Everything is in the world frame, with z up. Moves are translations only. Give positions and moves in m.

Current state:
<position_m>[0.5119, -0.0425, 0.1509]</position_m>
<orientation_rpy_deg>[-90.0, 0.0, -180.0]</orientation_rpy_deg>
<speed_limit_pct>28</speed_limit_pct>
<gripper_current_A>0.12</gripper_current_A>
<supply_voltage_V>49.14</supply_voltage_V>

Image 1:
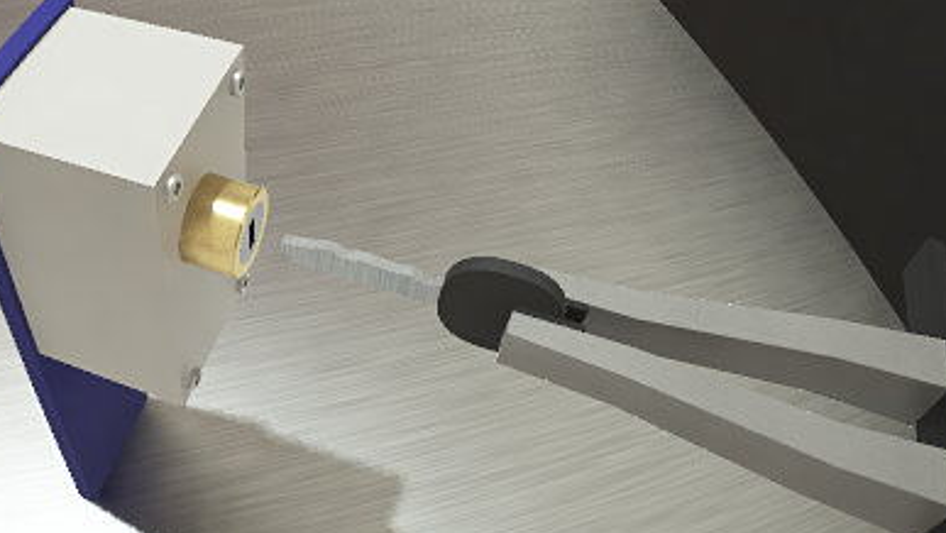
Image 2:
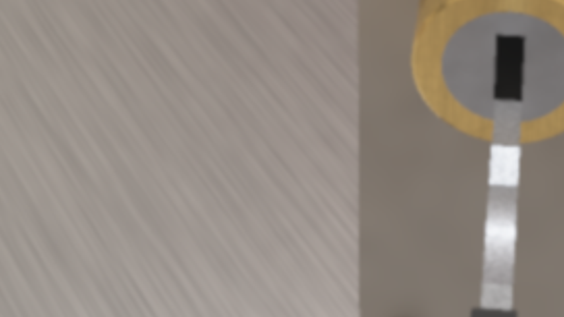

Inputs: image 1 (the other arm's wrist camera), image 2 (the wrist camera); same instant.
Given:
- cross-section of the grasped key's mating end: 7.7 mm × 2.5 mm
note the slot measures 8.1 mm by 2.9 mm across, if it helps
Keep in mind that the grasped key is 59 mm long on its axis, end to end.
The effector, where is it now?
[0.5119, -0.0425, 0.1509]
